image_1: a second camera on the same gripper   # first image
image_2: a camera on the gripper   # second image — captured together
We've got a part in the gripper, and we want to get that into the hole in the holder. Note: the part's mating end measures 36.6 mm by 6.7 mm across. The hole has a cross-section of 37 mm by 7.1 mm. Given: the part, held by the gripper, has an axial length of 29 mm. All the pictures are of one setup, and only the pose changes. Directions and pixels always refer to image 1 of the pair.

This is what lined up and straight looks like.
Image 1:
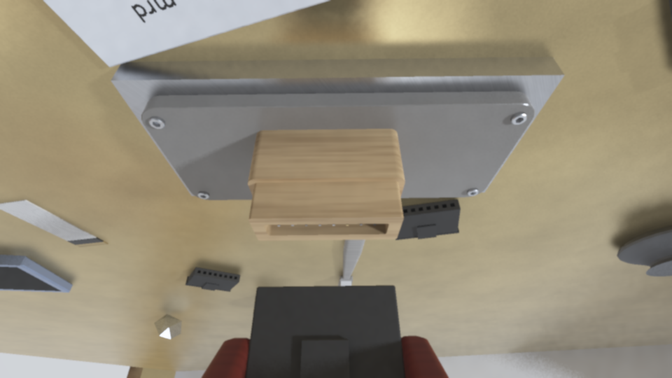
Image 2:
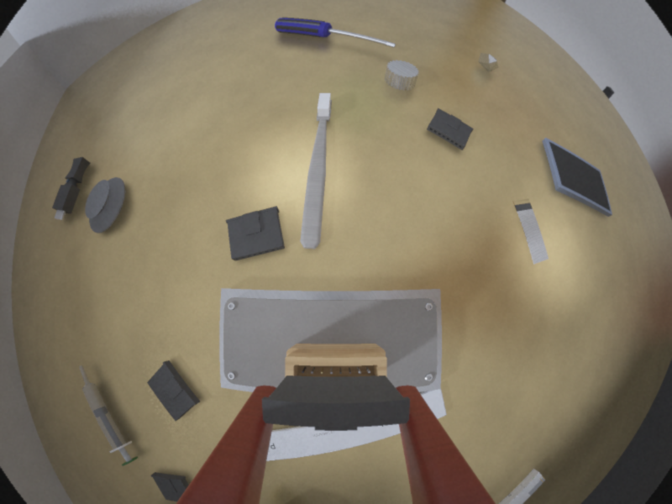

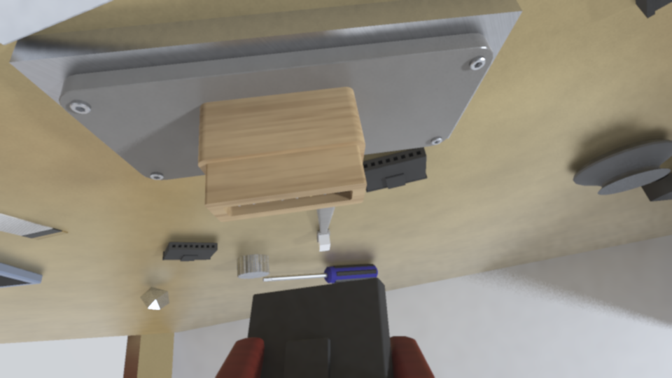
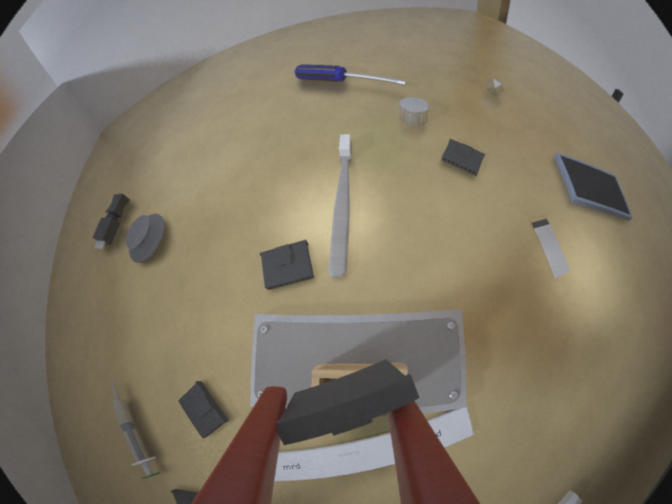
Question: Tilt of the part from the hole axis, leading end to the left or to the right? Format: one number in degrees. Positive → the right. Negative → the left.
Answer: +9

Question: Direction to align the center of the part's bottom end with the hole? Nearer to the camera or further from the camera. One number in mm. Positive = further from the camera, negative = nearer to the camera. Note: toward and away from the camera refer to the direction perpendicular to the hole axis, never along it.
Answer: -3.2

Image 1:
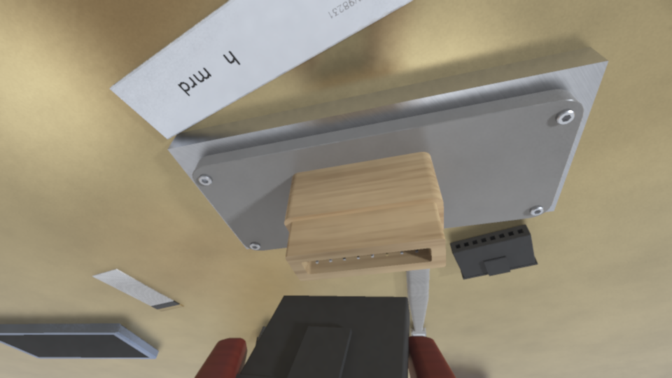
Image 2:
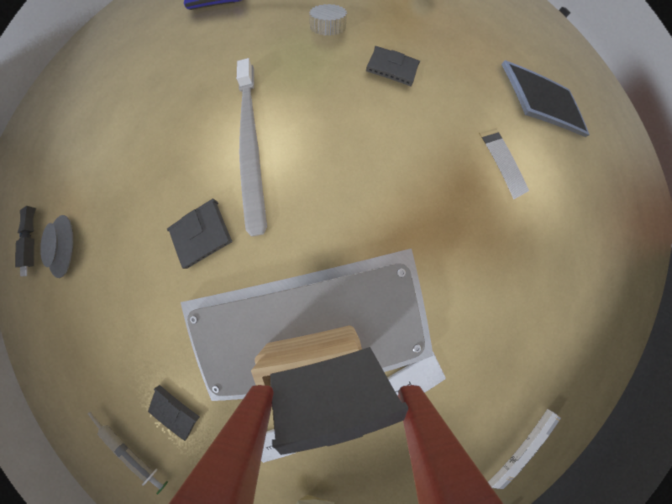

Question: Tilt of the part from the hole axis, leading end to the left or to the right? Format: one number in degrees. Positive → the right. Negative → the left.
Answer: +11

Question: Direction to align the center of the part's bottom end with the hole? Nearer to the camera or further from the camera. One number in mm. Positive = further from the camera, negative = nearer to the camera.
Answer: -8.0

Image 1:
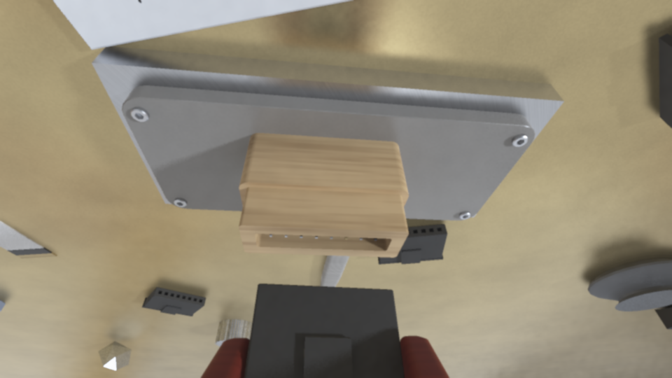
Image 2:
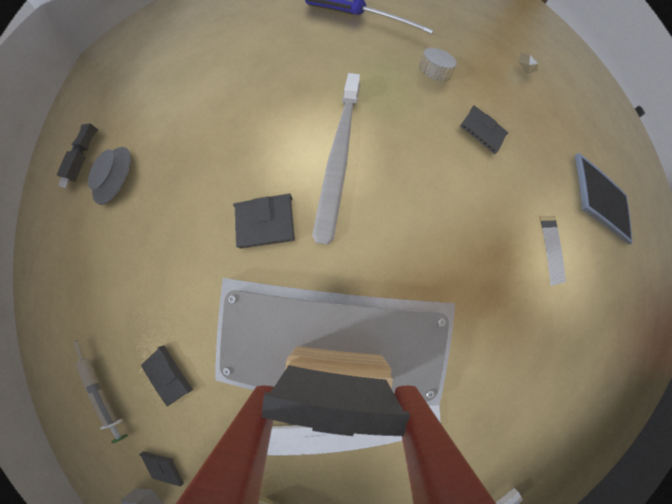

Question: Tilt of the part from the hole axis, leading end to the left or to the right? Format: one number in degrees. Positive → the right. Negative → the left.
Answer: 0

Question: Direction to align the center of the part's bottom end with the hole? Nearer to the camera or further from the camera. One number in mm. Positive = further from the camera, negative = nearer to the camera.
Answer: -7.9

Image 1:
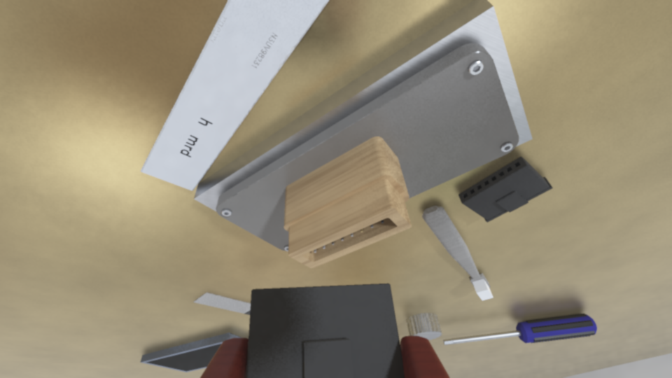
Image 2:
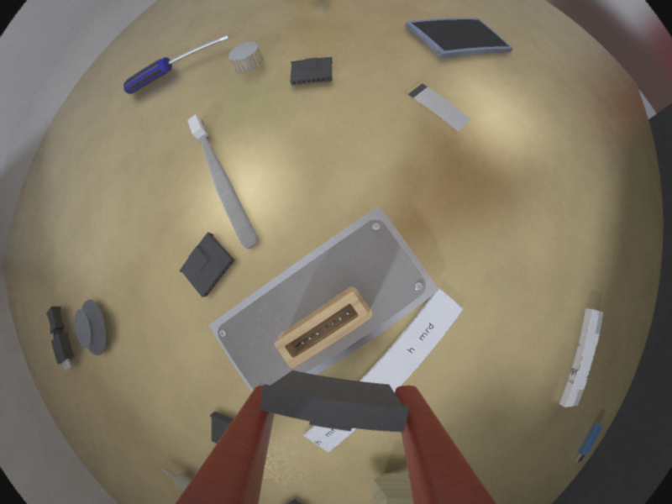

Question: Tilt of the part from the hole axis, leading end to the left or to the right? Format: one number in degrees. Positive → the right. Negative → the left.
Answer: 0

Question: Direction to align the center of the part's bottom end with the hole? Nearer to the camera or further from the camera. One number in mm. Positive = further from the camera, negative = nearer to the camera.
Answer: +16.6

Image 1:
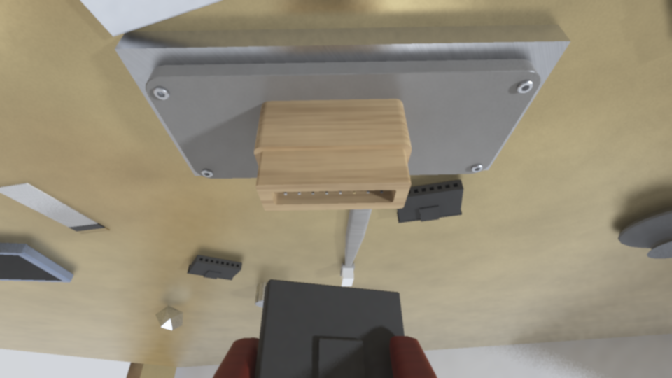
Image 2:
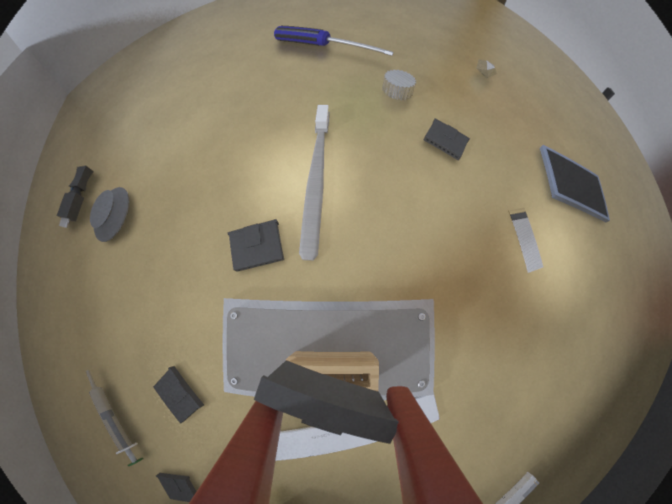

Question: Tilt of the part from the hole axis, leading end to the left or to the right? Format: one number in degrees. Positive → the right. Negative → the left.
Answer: +1

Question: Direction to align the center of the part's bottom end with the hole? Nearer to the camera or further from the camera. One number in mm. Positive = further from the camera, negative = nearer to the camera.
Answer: -5.5
